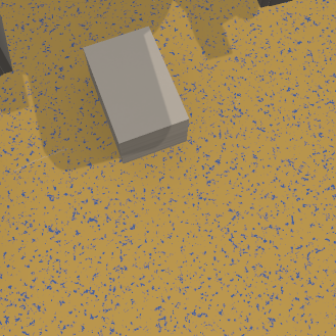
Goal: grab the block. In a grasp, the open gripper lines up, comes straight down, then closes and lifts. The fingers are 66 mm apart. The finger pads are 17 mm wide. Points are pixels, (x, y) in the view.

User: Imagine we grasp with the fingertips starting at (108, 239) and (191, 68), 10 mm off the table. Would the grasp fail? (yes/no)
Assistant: yes
